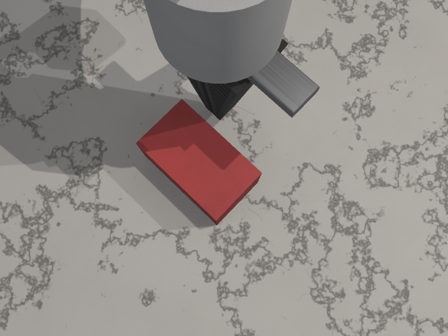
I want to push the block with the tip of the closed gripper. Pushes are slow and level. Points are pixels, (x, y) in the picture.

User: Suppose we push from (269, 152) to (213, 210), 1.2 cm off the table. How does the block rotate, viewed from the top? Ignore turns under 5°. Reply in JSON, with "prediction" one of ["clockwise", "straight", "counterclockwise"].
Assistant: {"prediction": "clockwise"}
